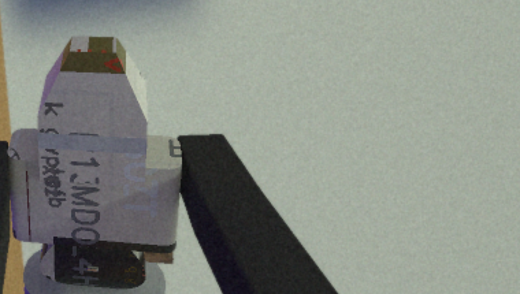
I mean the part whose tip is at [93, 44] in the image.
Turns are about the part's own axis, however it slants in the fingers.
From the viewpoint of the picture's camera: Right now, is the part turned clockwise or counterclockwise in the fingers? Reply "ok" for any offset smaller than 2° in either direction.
clockwise
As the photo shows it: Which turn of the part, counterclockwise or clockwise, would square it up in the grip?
counterclockwise
